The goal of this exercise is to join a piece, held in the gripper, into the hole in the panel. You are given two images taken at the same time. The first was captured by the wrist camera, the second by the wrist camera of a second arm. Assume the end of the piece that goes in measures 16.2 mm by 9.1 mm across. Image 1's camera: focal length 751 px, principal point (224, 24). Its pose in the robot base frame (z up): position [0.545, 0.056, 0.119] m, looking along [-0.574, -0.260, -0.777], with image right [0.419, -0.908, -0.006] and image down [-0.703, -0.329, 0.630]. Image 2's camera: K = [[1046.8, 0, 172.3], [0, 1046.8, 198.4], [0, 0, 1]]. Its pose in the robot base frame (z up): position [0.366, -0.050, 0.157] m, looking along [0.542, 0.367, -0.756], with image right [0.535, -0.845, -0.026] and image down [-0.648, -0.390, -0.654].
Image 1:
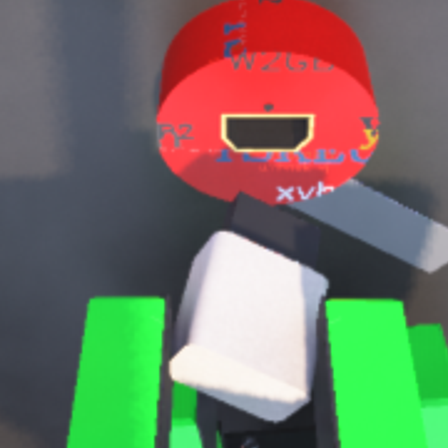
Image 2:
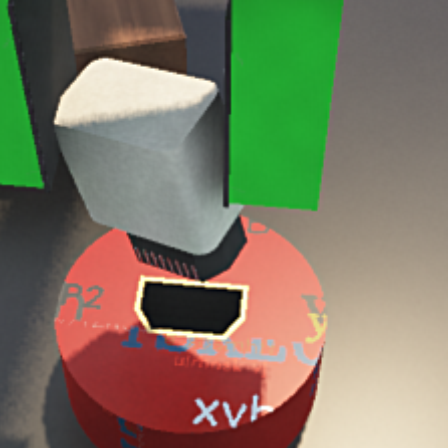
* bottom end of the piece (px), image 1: (270, 221)
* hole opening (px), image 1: (266, 133)
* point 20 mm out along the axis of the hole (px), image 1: (271, 217)
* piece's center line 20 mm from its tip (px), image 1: (248, 323)
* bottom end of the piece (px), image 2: (186, 250)
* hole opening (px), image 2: (190, 308)
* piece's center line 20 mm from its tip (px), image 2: (151, 157)
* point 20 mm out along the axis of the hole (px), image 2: (188, 230)
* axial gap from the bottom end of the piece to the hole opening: 18.7 mm
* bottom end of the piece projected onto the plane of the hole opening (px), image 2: (188, 322)
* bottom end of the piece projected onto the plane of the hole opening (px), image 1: (266, 143)
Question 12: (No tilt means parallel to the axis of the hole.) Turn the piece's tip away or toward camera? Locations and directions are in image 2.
away
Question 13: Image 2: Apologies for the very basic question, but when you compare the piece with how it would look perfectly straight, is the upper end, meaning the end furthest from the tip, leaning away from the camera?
Yes
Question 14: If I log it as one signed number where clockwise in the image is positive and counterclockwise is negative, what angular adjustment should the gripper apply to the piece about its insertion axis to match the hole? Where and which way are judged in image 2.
-23°
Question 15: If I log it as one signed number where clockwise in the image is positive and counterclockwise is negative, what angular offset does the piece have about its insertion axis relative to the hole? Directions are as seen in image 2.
23°
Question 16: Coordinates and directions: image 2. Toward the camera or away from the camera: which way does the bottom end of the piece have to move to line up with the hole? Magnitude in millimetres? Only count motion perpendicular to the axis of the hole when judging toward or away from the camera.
away, 2.7 mm
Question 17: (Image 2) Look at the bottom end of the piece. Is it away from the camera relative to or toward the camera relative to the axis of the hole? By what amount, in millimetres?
toward, 2.7 mm
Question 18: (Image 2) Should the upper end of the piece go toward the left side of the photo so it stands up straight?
No
